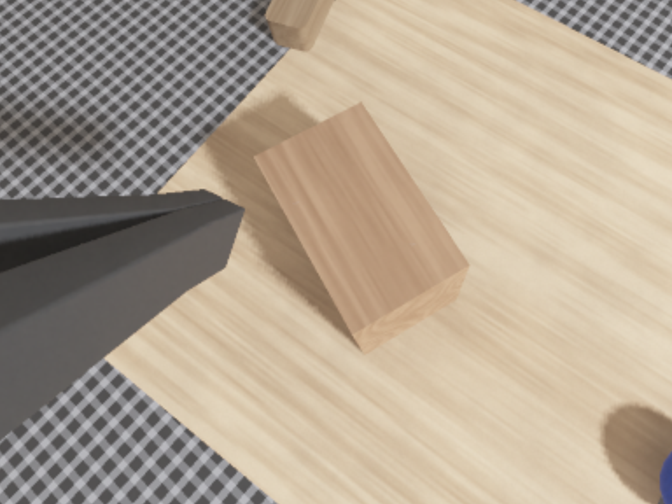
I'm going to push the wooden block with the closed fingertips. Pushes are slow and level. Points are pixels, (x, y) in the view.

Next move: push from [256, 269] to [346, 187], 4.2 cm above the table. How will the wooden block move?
It slides, and turns clockwise by about 40° (seen from above).
